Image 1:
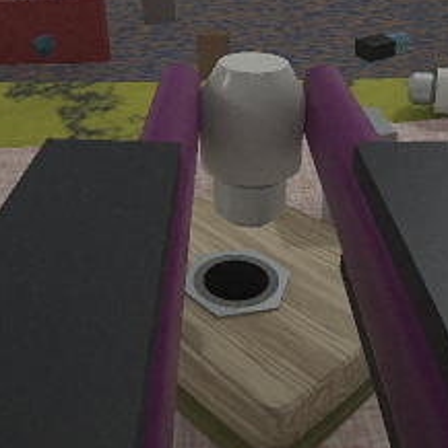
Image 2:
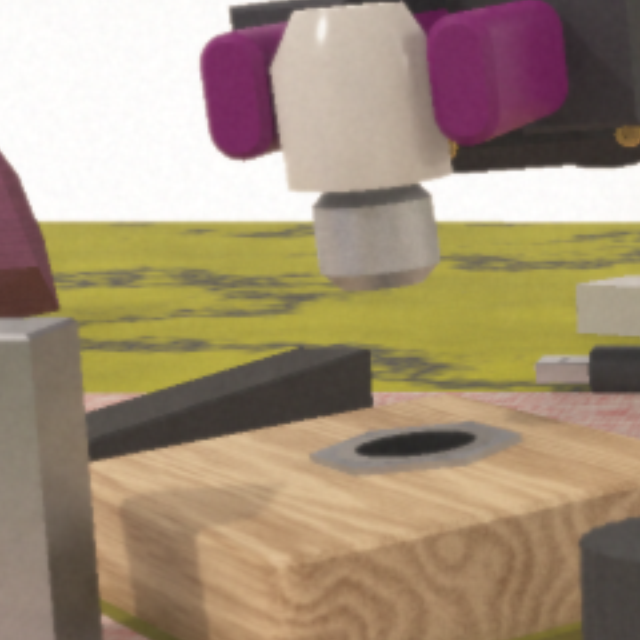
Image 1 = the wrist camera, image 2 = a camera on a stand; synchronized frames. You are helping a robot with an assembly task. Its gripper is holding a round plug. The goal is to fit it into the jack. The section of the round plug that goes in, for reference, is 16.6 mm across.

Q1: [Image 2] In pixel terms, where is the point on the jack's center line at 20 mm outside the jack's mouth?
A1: (397, 301)

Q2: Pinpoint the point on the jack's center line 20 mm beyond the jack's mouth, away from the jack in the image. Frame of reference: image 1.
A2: (237, 215)

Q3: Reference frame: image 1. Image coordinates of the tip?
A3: (249, 214)

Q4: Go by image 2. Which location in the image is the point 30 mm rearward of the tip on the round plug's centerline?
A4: (354, 62)

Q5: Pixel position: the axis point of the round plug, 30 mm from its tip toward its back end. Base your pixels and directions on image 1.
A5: (252, 94)

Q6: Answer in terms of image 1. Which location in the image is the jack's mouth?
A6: (236, 279)

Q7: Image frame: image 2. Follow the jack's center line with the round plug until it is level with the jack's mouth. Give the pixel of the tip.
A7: (402, 441)

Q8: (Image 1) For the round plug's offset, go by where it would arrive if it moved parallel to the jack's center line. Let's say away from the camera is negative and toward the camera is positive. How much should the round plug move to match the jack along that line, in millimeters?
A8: -2.5 mm

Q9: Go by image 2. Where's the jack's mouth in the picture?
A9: (415, 444)

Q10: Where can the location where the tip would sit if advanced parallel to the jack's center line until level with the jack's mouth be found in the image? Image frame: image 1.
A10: (246, 285)

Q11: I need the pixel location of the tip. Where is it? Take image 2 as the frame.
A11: (382, 284)

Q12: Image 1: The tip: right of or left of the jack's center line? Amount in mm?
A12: right, 2.7 mm

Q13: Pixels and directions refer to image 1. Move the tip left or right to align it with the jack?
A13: left

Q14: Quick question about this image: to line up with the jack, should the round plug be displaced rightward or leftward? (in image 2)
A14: It should be displaced rightward.
